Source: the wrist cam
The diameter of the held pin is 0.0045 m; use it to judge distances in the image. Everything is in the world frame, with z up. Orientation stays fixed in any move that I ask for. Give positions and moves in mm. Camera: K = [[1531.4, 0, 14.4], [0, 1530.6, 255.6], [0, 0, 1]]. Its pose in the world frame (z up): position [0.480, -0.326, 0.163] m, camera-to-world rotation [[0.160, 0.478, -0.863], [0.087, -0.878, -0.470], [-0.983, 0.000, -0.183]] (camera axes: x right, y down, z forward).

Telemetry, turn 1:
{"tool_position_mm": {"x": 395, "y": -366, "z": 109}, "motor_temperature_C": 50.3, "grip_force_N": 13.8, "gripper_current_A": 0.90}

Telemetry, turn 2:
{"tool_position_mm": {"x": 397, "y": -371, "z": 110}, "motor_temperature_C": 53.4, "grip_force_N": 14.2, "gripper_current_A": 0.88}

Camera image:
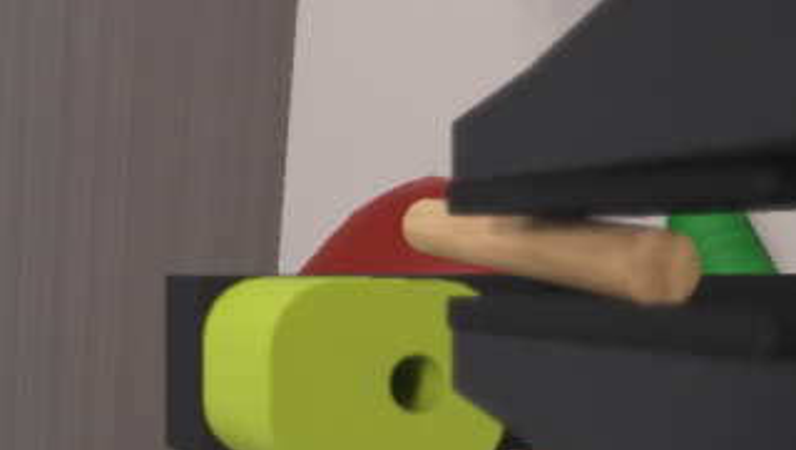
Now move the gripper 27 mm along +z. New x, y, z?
{"x": 397, "y": -371, "z": 137}

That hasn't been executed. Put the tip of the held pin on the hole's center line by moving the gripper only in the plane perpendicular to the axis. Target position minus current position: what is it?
{"x": 6, "y": -11, "z": 0}

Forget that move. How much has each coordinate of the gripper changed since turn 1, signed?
{"x": 2, "y": -5, "z": 1}
